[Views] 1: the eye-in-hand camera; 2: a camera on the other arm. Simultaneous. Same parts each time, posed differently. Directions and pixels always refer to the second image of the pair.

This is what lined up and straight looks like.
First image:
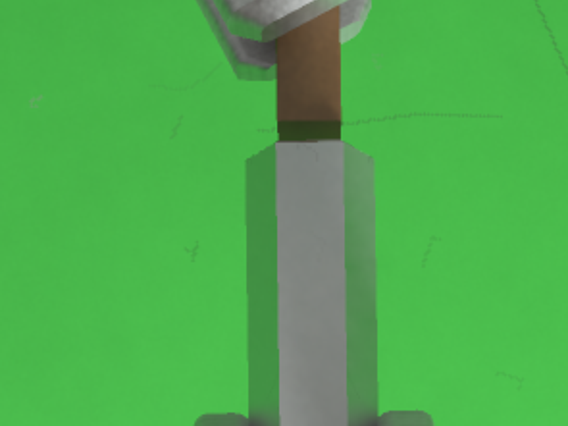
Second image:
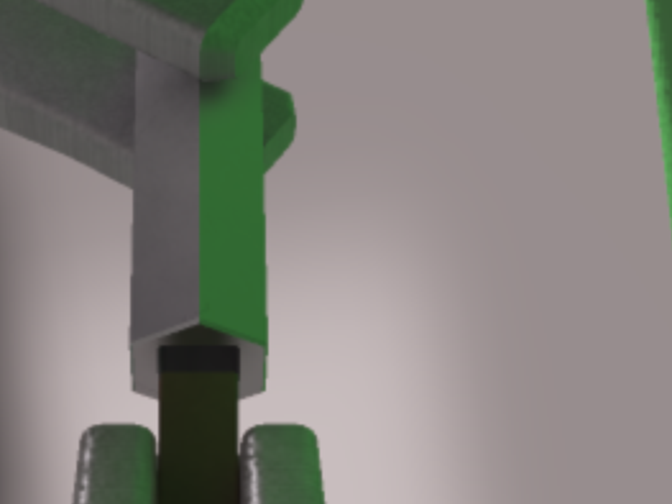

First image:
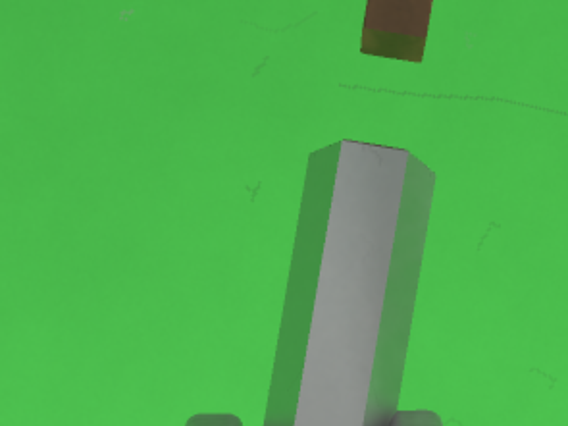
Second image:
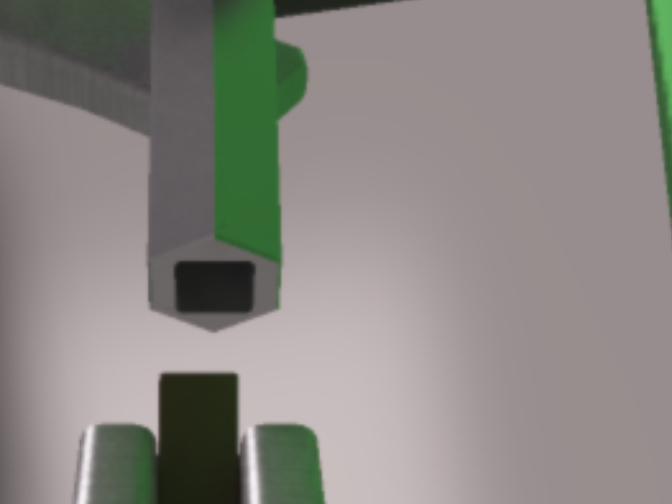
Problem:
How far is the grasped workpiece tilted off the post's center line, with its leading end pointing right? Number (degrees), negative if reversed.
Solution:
0
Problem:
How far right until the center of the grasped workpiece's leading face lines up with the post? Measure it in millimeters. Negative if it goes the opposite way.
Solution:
-1.3
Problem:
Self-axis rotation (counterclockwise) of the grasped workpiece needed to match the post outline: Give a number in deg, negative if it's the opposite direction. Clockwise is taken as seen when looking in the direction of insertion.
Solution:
0
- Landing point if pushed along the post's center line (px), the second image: (215, 396)
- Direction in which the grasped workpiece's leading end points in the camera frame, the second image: [0.00, 0.86, -0.51]

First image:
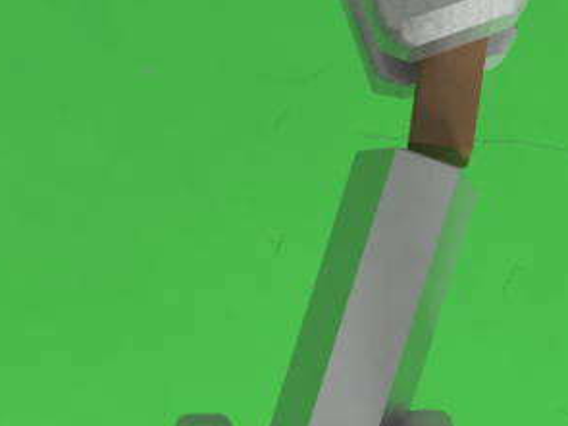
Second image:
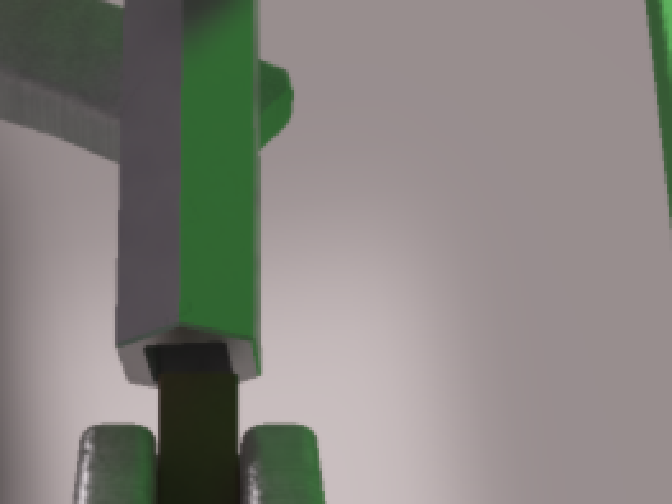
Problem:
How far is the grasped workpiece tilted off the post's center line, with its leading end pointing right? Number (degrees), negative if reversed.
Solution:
0
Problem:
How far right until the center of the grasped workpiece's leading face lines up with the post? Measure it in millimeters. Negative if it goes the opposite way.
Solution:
0.8
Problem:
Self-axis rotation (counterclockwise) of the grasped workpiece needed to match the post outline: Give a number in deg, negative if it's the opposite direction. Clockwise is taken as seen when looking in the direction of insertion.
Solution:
7
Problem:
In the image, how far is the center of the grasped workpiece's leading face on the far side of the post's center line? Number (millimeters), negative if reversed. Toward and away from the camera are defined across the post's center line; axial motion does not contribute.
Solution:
-1.8
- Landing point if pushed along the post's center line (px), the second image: (189, 383)
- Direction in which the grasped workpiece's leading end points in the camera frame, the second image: [-0.01, 0.93, -0.36]

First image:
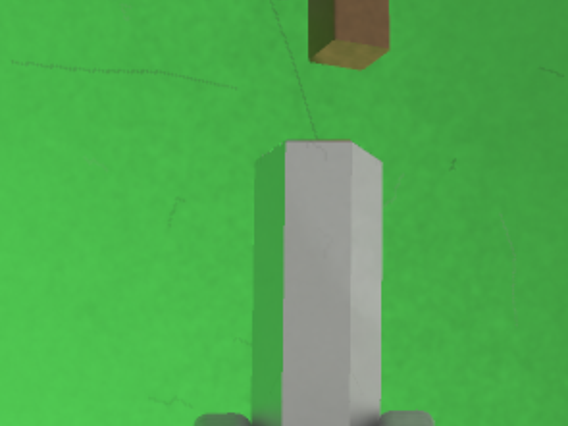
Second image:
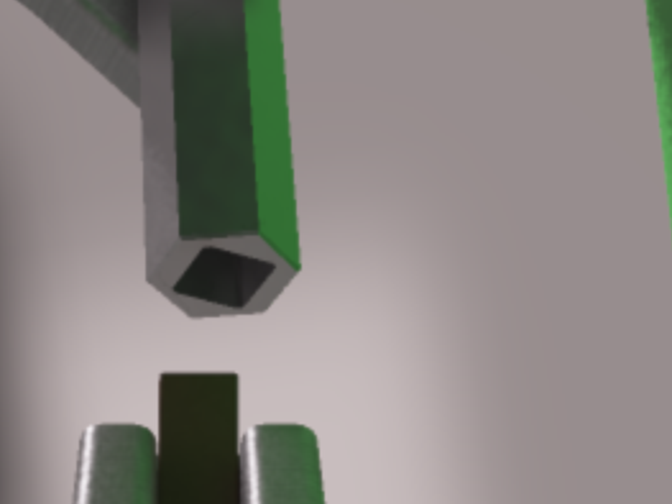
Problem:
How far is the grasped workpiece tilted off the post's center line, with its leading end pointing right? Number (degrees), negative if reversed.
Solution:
2
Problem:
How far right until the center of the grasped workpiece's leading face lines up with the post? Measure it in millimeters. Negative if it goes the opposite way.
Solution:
-2.1
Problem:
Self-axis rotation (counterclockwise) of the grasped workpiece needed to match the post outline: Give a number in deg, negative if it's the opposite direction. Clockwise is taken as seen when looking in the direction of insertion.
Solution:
-26
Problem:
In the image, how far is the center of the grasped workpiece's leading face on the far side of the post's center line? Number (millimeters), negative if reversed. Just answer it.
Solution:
-2.5
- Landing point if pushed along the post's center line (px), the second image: (224, 377)
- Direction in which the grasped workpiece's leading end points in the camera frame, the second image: [0.04, 0.88, -0.47]

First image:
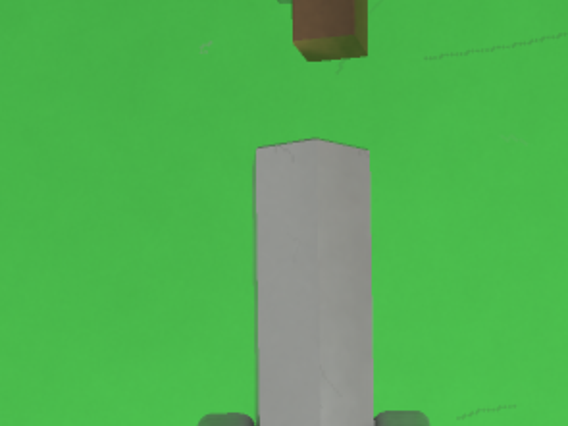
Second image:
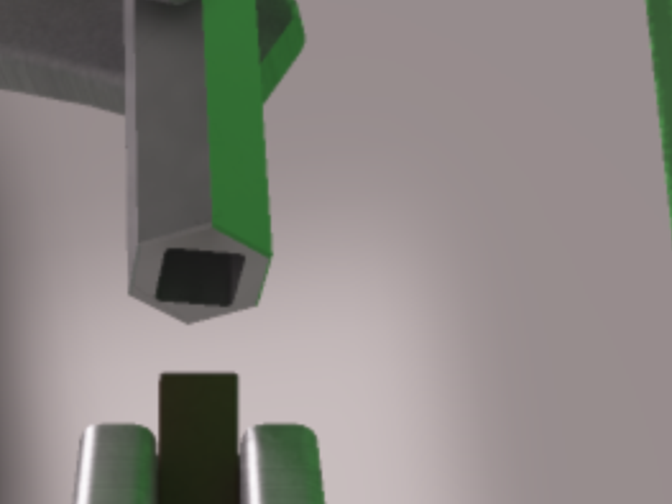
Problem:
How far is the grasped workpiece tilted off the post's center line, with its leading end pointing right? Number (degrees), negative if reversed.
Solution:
2
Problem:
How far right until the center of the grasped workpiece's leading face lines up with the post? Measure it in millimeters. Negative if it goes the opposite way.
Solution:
-0.1
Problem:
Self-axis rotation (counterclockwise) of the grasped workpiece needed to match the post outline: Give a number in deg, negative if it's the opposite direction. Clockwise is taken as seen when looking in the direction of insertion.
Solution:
-9
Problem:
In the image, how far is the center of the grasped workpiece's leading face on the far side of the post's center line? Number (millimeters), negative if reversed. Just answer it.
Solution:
-2.3
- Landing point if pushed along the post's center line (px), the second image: (199, 379)
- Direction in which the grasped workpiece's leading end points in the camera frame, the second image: [0.03, 0.85, -0.53]
